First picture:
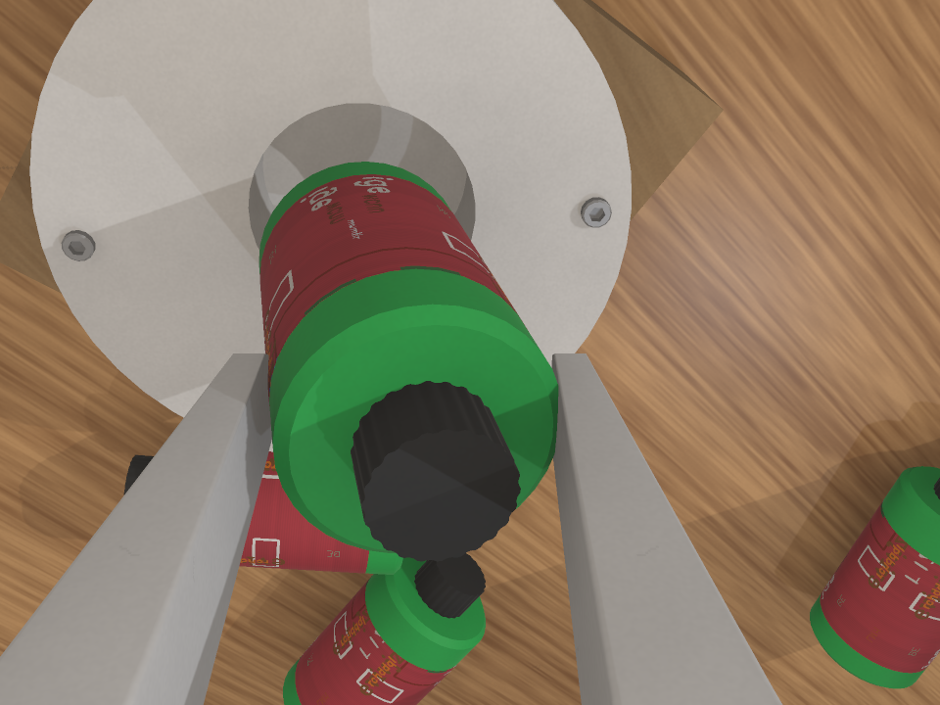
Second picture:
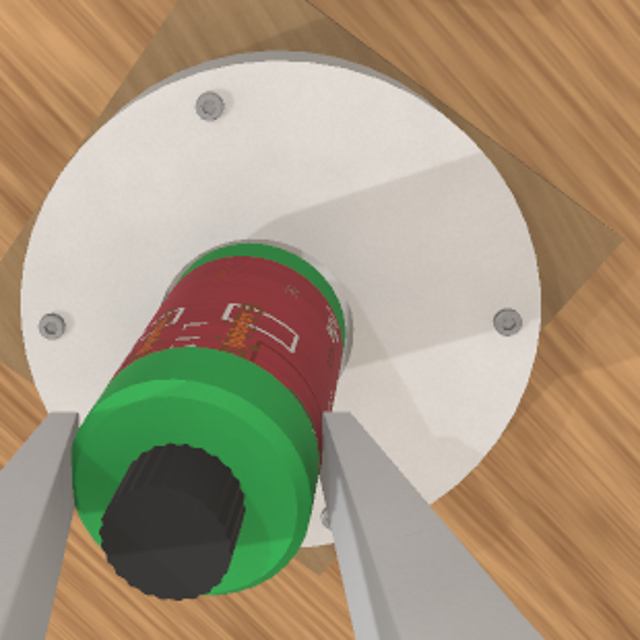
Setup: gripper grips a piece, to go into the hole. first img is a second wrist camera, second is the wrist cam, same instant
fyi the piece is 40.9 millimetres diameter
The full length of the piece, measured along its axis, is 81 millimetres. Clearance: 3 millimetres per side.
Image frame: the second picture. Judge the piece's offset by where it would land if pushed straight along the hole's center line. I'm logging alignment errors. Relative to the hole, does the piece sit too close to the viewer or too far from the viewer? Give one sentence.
It sits too close to the viewer.

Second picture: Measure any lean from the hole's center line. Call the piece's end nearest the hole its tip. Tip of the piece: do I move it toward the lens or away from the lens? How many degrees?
Away from the lens, 3°

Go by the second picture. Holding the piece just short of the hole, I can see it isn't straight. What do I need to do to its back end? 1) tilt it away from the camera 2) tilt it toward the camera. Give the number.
2

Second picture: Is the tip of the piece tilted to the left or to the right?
The tip is tilted to the right.

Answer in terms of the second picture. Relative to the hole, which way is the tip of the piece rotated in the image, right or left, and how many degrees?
Right, 9 degrees
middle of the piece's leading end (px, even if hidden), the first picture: (361, 257)
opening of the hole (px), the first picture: (363, 215)
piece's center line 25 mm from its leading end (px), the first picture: (379, 309)
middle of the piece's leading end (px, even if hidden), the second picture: (256, 324)
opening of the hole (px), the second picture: (254, 333)
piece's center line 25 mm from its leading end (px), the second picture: (235, 374)
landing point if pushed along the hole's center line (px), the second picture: (256, 311)
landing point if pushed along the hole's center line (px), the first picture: (362, 239)
